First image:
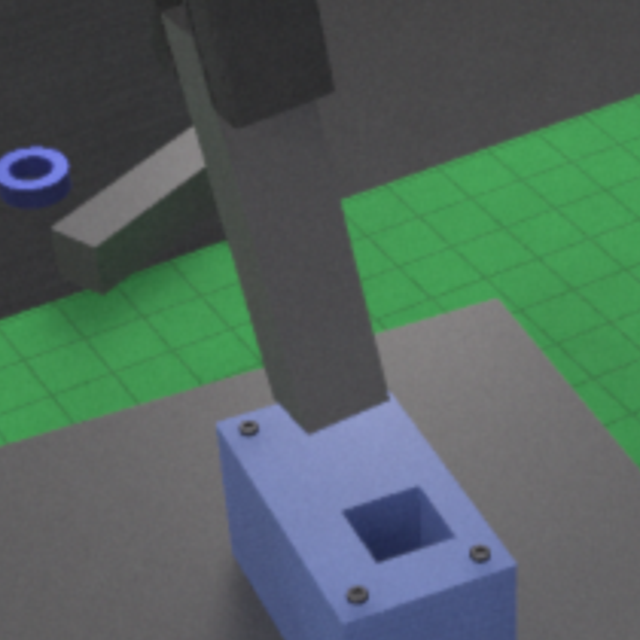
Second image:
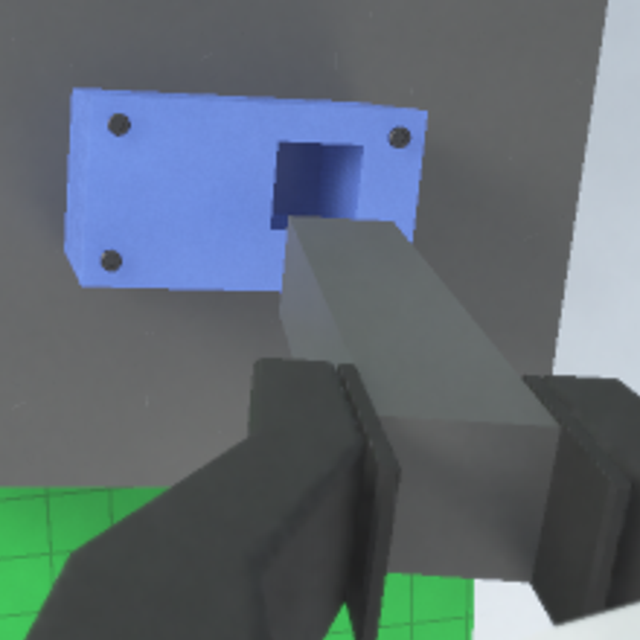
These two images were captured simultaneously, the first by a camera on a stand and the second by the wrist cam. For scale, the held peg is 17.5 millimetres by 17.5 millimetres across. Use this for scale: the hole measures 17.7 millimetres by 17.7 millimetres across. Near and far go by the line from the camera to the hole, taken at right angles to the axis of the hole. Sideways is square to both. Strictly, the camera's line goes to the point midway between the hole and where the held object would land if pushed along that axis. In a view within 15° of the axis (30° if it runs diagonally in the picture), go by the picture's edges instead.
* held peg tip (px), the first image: (331, 399)
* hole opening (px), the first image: (398, 523)
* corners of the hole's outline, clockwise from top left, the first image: (340, 510), (419, 485), (456, 537), (376, 564)
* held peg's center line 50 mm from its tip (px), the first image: (265, 156)
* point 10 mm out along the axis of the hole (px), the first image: (396, 486)
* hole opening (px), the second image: (316, 187)
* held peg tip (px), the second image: (335, 267)
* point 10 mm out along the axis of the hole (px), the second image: (334, 194)
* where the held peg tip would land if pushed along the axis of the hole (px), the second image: (280, 236)
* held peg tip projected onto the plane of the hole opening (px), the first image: (339, 519)
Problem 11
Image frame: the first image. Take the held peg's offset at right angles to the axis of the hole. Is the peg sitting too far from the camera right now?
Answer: Yes
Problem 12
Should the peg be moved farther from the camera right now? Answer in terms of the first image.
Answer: No
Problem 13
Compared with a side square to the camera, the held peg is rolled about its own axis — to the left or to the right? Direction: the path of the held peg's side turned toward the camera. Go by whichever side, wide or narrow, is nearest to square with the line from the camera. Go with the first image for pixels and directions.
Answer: right
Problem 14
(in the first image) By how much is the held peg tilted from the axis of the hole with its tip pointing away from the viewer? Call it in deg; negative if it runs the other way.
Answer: -8
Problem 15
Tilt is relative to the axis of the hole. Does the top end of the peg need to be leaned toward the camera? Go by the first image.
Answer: Yes
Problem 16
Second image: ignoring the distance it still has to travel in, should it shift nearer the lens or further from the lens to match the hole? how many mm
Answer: further from the lens, 2.2 mm
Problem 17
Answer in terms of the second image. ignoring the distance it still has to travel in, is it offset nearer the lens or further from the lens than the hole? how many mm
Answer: nearer the lens, 2.2 mm
